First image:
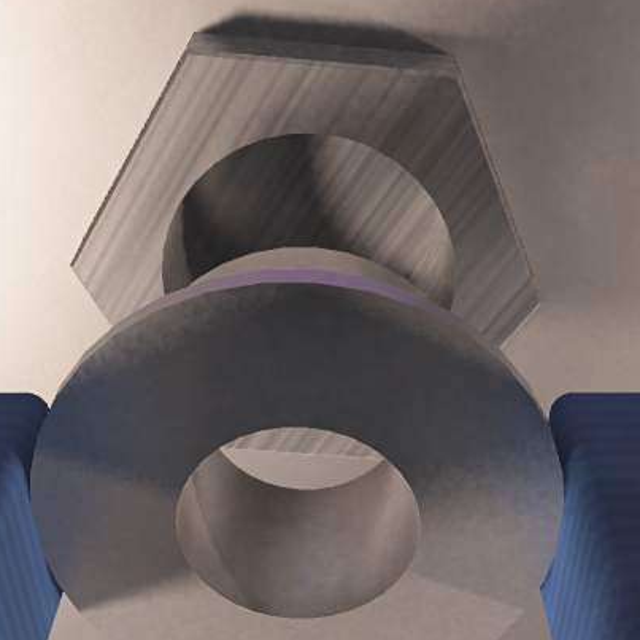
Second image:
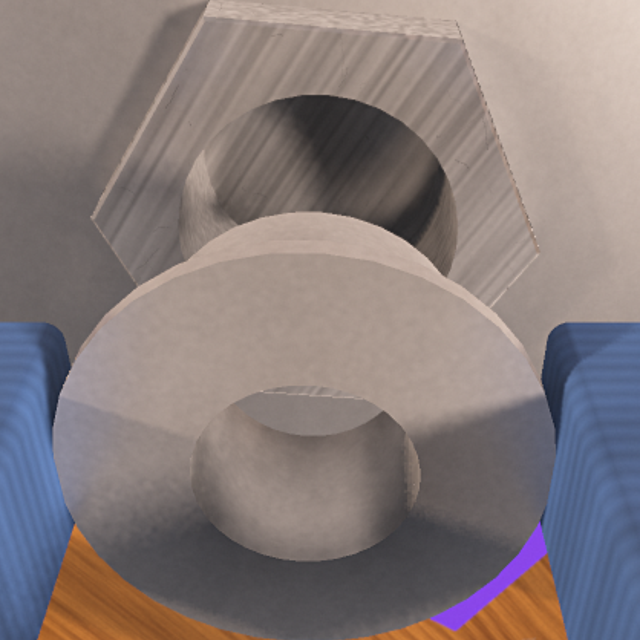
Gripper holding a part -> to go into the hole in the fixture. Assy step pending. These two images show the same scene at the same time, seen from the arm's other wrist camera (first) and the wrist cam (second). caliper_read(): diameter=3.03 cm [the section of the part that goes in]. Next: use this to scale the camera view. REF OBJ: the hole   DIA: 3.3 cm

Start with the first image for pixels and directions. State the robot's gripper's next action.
It's lined up and straight, so push it straight in.
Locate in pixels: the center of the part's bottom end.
(304, 406)
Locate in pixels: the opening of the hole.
(309, 285)
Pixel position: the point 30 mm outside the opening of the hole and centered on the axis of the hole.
(301, 432)
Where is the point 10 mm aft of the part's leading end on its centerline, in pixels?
(301, 469)
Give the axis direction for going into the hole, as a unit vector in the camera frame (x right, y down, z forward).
[0.00, -0.64, 0.77]
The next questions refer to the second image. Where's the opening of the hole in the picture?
(318, 237)
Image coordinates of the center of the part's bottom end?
(311, 359)
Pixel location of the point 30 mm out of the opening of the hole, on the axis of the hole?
(312, 381)
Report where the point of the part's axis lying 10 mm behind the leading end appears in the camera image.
(308, 420)
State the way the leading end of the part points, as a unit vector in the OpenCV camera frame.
[0.00, -0.64, 0.77]
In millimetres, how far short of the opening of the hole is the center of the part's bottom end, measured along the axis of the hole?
25.9 mm
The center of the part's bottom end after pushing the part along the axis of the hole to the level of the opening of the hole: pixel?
(316, 238)
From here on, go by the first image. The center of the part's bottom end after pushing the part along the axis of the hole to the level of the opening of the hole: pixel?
(310, 283)
